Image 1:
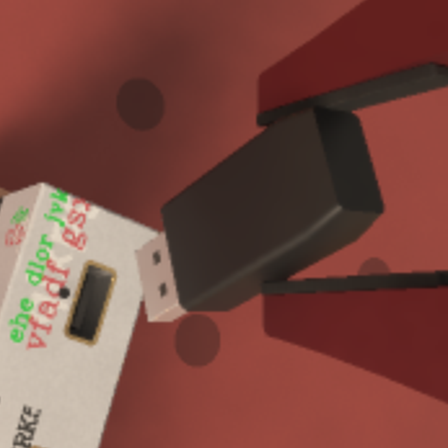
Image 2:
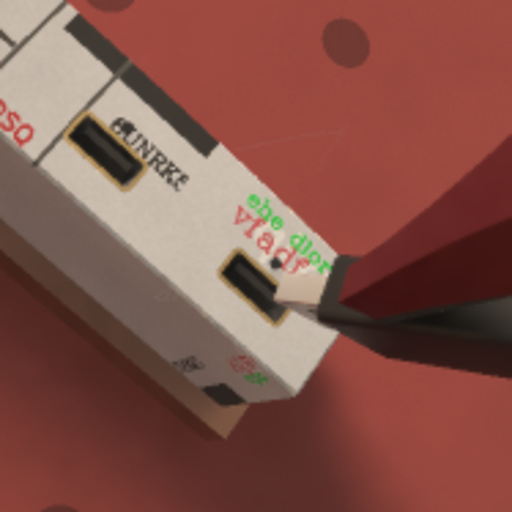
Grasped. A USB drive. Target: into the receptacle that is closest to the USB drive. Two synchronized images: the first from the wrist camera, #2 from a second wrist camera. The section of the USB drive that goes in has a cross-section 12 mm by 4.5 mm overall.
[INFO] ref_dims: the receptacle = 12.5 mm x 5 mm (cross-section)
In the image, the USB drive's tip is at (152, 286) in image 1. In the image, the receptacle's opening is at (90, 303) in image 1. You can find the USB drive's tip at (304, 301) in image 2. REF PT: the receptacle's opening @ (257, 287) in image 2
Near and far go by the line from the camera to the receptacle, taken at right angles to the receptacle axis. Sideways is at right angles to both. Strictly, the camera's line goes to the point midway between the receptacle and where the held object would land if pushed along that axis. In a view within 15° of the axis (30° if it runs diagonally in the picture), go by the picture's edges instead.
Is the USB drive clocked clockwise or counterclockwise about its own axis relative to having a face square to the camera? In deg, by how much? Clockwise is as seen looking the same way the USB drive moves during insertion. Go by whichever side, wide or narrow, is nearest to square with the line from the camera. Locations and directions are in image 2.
clockwise, 17 degrees

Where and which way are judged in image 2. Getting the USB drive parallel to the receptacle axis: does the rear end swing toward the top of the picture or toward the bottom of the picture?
up

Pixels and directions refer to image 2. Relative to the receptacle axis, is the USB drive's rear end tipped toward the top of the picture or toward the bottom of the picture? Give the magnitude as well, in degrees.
down, 16 degrees

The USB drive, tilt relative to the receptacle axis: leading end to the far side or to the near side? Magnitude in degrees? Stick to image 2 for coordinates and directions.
near side, 11 degrees

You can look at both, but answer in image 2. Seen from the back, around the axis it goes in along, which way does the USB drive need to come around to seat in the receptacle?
Clockwise

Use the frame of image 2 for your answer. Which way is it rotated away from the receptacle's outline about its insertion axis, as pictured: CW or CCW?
CCW

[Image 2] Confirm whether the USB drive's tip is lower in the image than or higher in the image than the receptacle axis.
lower

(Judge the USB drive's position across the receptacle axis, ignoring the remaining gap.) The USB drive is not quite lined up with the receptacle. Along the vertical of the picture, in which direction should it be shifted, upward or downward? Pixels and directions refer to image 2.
Upward
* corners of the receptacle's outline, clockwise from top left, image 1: (88, 263), (113, 273), (92, 342), (67, 333)
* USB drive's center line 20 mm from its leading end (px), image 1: (226, 238)
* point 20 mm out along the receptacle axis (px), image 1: (145, 300)
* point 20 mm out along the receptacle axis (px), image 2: (313, 266)
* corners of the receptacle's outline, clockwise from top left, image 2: (238, 250), (292, 301), (276, 324), (220, 273)
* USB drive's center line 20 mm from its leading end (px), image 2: (403, 312)
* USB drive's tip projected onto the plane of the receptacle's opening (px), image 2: (262, 314)
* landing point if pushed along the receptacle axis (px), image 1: (110, 289)
